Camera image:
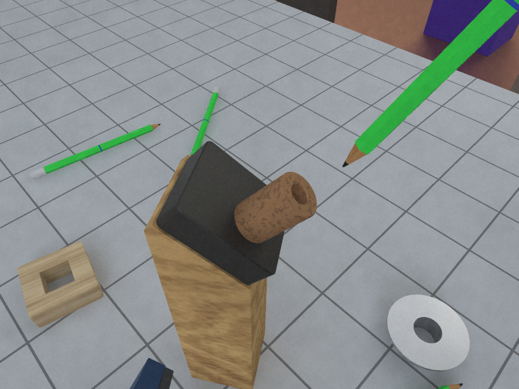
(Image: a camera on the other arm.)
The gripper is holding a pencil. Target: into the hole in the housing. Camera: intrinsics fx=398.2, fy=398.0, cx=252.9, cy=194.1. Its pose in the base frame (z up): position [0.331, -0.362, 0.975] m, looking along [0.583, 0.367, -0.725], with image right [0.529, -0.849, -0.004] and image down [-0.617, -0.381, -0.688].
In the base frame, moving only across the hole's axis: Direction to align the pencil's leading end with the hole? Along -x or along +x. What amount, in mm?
-x, 20.6 mm

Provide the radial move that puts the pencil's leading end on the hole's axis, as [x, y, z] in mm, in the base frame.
[-20.6, 1.8, 7.4]

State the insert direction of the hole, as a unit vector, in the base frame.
[-0.22, 0.62, -0.75]

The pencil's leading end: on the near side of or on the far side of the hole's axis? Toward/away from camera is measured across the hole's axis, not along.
far side

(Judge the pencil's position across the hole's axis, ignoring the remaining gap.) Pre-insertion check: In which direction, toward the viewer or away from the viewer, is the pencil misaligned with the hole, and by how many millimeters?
Away from the viewer, 21.9 mm

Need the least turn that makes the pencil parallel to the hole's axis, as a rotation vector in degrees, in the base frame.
[12, 0, -4]

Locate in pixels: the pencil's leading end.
(343, 166)

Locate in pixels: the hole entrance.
(300, 193)

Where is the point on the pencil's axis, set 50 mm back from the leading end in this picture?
(449, 61)

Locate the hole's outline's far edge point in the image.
(305, 190)

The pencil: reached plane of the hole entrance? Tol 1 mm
no

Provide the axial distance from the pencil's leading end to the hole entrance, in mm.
8.3 mm

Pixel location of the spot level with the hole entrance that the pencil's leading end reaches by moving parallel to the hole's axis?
(326, 176)
